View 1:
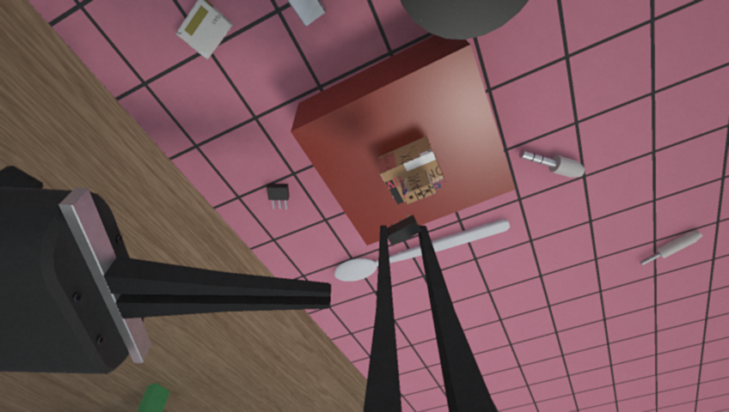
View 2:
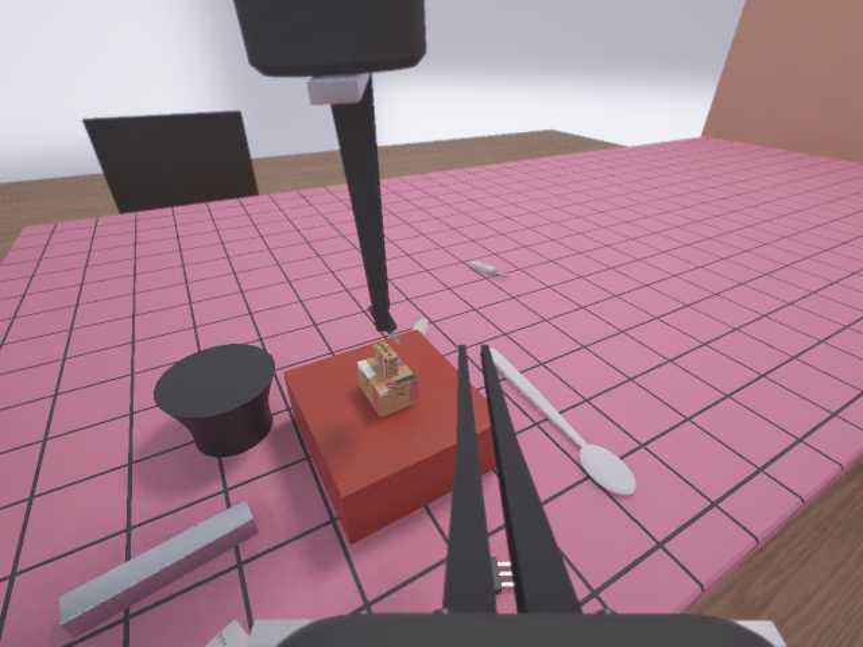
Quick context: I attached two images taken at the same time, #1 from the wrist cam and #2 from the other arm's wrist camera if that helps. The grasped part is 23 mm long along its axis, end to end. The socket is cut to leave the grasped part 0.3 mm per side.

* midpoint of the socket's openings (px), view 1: [419, 194]
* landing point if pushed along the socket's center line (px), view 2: [395, 362]
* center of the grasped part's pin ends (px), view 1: [400, 220]
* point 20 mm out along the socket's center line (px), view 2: [384, 322]
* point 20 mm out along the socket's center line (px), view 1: [424, 216]
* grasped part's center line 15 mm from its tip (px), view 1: [402, 229]
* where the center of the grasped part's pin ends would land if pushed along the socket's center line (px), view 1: [397, 202]
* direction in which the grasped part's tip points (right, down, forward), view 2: [0.36, 0.74, 0.57]
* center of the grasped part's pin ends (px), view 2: [394, 340]
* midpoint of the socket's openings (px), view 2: [385, 349]
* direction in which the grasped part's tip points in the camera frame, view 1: [0.01, -0.26, 0.96]
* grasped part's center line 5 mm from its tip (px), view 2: [391, 333]
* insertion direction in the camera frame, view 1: [-0.03, -0.60, 0.80]

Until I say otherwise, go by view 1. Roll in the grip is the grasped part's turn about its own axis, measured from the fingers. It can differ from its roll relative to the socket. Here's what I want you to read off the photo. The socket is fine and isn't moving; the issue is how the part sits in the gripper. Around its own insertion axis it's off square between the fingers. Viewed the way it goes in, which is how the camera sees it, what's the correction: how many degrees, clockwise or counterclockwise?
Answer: 29 degrees clockwise

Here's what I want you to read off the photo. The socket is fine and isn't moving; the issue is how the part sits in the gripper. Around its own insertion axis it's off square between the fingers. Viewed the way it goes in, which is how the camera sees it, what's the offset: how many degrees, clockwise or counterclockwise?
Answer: 29 degrees counterclockwise

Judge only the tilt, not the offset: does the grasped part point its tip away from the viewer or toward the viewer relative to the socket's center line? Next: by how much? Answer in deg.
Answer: 22° away

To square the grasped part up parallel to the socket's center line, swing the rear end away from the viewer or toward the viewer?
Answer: away

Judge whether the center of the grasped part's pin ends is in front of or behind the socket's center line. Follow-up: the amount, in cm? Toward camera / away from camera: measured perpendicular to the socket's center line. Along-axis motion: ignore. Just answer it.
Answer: 0.3 cm behind
